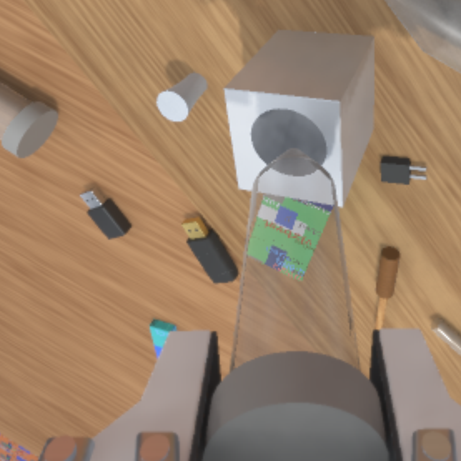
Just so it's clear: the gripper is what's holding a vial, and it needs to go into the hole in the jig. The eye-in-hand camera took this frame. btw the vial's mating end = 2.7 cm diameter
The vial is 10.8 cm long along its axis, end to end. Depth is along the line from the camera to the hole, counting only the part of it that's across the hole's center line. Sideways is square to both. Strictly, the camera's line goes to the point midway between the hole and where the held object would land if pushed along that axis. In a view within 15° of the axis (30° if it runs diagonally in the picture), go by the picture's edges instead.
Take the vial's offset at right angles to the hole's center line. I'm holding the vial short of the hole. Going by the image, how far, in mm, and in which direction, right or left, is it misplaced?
4.1 mm, right
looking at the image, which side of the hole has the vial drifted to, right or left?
right
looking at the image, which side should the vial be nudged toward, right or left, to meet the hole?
left
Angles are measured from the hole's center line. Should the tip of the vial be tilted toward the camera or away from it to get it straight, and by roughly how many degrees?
Toward the camera, 15°
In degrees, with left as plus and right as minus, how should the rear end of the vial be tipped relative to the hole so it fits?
+14°
